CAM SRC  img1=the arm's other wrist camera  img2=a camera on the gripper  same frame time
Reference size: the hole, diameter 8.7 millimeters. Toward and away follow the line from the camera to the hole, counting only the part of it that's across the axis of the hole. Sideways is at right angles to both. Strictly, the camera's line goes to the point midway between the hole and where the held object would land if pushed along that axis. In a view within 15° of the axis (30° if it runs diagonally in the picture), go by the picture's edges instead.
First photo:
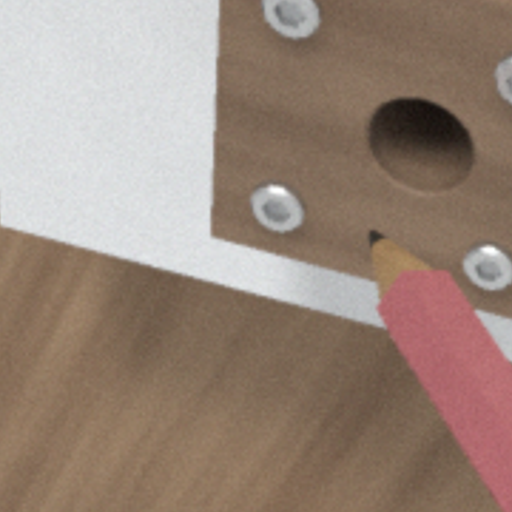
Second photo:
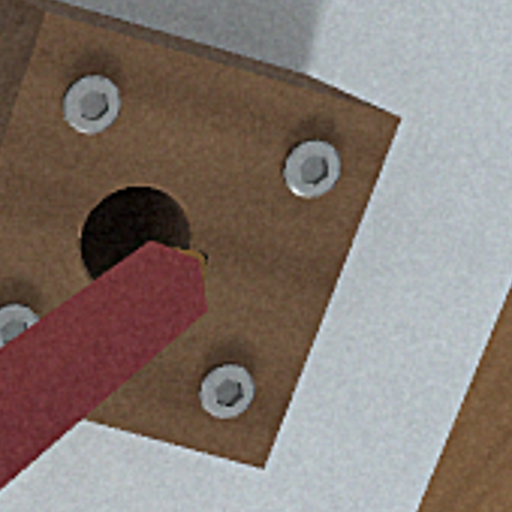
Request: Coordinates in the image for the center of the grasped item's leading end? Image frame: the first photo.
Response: [372, 233]

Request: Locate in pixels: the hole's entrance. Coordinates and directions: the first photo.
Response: [420, 148]

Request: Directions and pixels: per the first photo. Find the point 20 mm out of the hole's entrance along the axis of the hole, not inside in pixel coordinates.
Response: [378, 296]

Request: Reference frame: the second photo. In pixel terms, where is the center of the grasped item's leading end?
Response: [202, 256]

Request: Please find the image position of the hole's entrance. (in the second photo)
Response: [136, 242]

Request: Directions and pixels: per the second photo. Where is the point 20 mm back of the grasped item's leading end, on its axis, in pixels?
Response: [119, 322]

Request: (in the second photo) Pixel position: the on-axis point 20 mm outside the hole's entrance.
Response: [202, 302]

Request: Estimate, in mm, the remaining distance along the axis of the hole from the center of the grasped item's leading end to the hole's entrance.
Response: 10 mm

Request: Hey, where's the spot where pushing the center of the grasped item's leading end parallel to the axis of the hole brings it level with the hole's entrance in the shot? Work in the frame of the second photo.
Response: [167, 227]

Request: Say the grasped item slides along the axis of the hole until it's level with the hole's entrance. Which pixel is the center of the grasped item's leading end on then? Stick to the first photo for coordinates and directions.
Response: [394, 158]

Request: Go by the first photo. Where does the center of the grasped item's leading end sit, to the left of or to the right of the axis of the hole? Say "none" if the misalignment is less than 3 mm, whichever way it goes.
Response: none

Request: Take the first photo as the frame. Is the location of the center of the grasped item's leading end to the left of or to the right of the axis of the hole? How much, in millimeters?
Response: 2 mm left

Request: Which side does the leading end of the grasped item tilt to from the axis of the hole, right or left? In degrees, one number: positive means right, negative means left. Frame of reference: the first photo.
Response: -27

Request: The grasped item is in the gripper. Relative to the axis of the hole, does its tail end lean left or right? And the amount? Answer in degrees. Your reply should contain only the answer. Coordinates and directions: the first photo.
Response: 27° right

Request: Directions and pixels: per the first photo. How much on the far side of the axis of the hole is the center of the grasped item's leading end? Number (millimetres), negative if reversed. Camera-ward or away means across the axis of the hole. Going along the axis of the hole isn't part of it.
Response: 2

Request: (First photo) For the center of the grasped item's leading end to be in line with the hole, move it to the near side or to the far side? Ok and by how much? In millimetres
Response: 2 mm to the near side
